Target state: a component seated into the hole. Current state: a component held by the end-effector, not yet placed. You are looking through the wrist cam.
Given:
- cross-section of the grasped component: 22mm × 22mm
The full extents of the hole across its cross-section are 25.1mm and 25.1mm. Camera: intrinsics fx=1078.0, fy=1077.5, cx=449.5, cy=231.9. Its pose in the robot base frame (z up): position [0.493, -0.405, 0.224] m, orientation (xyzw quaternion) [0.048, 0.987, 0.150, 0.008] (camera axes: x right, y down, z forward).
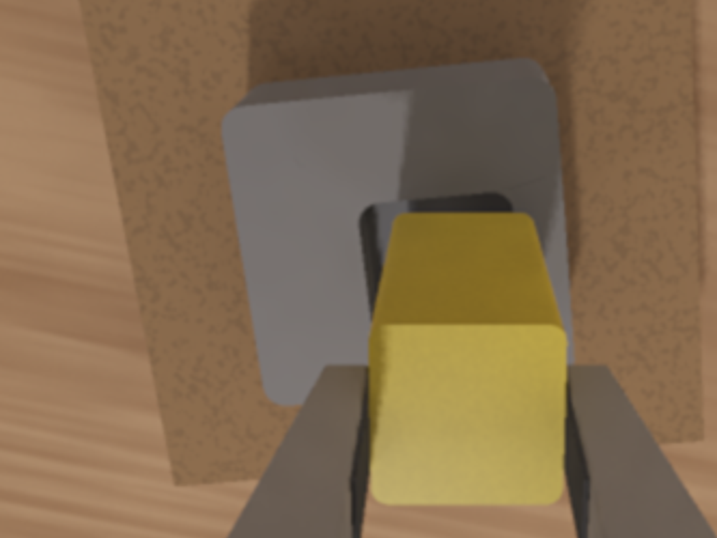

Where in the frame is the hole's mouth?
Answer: x=441, y=271

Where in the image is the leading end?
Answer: x=463, y=280

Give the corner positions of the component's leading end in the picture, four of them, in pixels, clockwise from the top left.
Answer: x=392, y=213, x=534, y=213, x=531, y=345, x=394, y=345

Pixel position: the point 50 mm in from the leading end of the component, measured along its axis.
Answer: x=467, y=413

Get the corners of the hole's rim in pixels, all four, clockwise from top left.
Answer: x=355, y=205, x=512, y=190, x=524, y=335, x=374, y=348

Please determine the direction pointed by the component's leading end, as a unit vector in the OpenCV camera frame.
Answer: [0.00, -0.26, 0.97]

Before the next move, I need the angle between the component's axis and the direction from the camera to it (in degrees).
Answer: 18°

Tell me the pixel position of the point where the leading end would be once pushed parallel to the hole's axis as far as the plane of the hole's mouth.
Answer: x=462, y=269

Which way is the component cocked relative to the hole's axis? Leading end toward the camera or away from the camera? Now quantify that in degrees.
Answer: Away, 2°

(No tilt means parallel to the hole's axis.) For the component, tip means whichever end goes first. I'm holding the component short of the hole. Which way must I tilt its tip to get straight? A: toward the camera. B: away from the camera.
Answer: A

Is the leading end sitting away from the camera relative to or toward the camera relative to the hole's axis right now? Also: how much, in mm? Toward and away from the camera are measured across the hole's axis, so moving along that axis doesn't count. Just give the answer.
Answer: 0 mm

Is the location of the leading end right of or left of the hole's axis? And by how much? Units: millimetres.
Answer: Right, 3 mm

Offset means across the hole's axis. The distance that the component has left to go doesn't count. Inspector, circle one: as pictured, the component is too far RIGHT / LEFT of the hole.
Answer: Right

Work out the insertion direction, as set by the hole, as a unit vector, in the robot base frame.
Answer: [0.00, 0.00, -1.00]

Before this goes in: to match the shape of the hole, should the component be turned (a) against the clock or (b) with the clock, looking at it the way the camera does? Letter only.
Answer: a

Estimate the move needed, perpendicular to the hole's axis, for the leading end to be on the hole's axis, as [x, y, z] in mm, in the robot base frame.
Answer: [3.5, 0.1, 0.0]

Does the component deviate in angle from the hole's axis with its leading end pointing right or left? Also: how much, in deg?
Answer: 0°

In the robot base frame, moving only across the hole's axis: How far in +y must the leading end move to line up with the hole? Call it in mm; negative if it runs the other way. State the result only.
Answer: 0
